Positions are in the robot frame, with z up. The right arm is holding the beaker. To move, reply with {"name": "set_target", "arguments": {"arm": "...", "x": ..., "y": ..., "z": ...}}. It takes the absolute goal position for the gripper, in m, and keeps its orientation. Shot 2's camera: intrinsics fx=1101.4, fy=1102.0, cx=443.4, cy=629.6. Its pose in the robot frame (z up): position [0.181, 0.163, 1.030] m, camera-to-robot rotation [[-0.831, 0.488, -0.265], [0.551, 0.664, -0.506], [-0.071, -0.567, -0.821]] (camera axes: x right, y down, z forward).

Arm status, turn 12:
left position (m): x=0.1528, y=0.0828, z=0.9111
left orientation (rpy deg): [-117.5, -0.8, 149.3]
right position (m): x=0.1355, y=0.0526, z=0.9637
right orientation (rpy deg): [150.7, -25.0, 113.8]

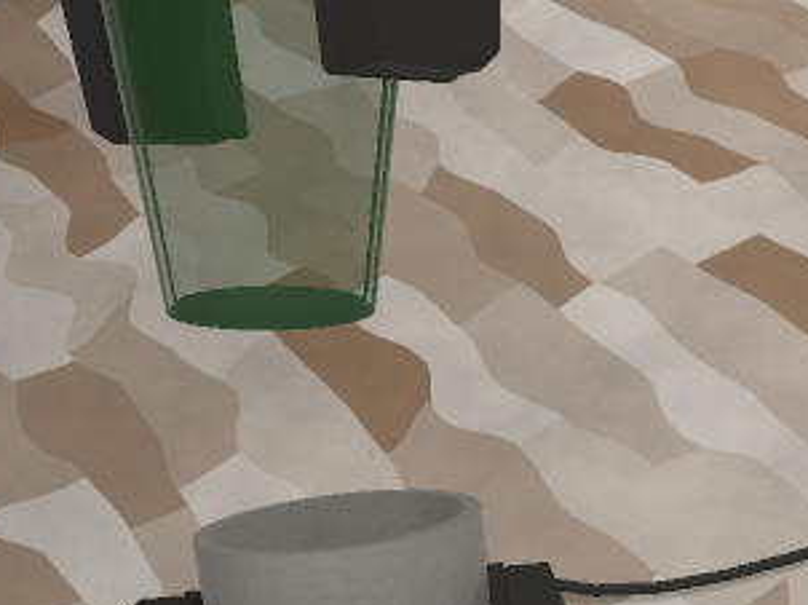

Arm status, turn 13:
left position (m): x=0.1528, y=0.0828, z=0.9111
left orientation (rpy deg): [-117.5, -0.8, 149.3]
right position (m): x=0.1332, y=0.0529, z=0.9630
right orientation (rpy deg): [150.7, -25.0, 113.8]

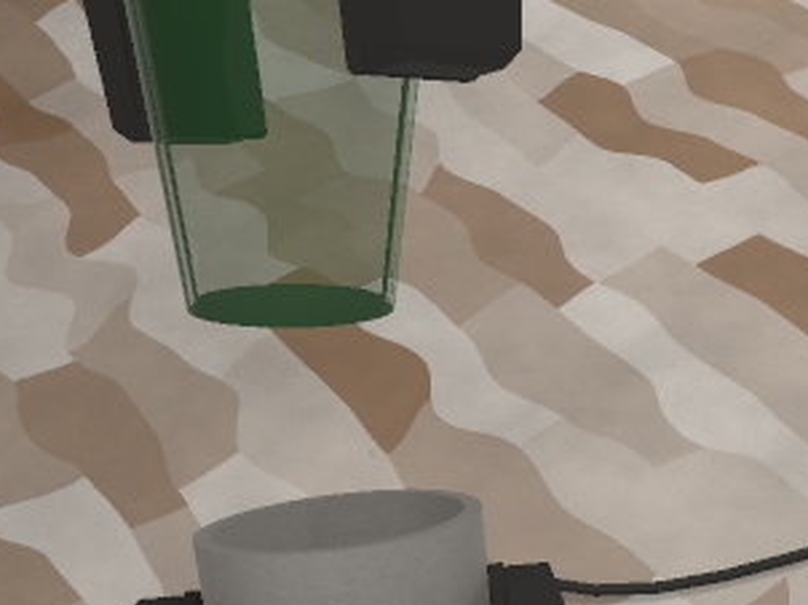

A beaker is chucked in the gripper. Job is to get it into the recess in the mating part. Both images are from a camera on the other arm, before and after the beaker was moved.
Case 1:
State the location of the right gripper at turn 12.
x=0.1355, y=0.0526, z=0.9637
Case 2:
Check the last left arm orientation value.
[-117.5, -0.8, 149.3]
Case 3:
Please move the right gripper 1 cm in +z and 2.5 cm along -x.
{"name": "set_target", "arguments": {"arm": "right", "x": 0.1082, "y": 0.0529, "z": 0.9730}}
